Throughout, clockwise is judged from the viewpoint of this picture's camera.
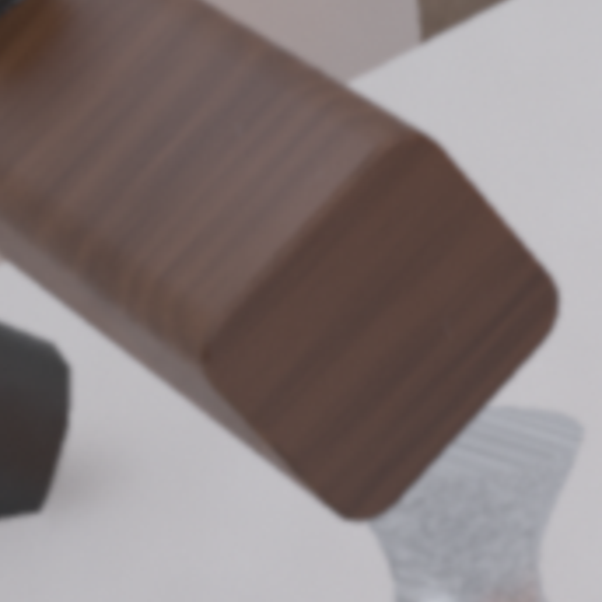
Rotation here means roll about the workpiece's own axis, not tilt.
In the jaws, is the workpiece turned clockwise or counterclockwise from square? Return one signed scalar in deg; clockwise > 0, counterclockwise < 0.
-9

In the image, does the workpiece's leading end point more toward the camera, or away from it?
toward

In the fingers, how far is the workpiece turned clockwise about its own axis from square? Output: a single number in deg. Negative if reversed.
-9
